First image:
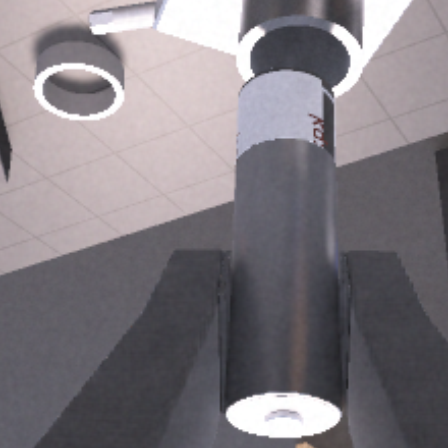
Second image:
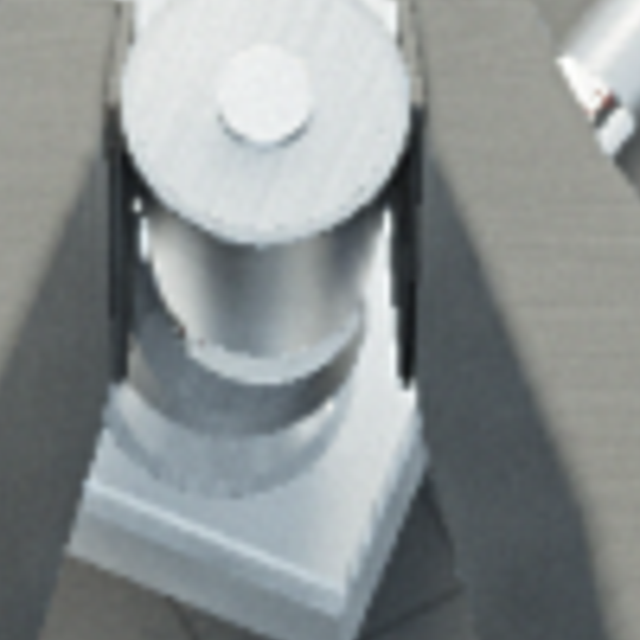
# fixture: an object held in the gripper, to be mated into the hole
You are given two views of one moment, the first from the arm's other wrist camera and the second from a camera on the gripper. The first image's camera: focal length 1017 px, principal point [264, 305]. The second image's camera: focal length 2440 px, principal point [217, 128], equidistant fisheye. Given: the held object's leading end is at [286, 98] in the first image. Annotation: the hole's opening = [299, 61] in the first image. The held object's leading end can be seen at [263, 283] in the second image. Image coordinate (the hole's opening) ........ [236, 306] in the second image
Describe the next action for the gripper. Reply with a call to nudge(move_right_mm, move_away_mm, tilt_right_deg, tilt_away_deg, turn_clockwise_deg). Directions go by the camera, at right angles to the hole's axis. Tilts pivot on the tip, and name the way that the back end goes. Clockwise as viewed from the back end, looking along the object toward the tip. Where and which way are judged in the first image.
nudge(2.1, -0.7, -2, 0, 0)
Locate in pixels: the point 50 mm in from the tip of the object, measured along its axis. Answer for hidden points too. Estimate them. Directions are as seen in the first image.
[284, 333]
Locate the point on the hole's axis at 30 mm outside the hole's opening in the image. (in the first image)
[292, 189]
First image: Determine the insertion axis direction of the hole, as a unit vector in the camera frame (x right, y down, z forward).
[0.06, -0.87, 0.48]
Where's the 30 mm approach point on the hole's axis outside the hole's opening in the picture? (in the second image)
[248, 244]
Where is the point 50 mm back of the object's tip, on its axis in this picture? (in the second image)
[264, 155]
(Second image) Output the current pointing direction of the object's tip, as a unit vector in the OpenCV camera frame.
[0.02, 0.24, 0.97]
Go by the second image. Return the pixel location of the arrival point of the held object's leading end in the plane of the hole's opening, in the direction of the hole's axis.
[259, 300]
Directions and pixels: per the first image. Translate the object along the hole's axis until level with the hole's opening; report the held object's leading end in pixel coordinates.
[288, 64]
